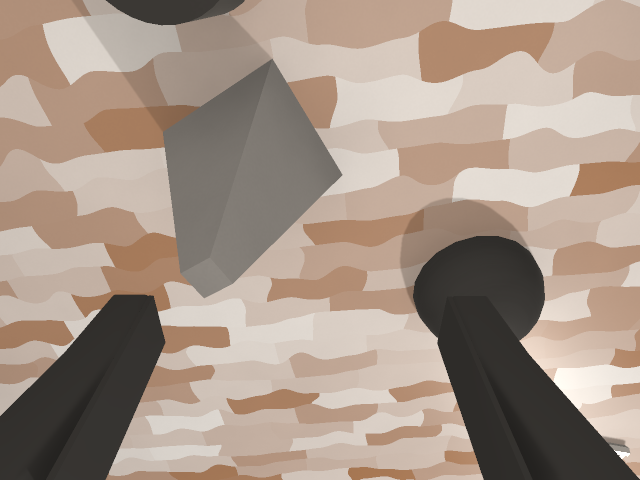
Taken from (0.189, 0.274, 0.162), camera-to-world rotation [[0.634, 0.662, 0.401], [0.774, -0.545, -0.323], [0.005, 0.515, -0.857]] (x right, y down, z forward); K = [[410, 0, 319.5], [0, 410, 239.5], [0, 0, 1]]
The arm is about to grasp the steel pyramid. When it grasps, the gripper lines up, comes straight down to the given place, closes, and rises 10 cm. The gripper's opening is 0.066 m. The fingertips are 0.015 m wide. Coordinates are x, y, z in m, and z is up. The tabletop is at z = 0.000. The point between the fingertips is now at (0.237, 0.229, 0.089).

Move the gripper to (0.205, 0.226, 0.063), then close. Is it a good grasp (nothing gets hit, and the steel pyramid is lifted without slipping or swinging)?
No.

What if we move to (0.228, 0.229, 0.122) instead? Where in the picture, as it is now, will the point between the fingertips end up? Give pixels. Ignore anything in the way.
(258, 429)

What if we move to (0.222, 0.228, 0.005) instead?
(283, 153)

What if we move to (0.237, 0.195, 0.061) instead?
(224, 311)

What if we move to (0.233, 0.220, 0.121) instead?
(237, 459)

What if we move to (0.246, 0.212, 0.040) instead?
(285, 264)

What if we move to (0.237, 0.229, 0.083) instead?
(302, 303)

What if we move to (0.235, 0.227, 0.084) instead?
(291, 305)

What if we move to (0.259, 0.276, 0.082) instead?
(518, 256)
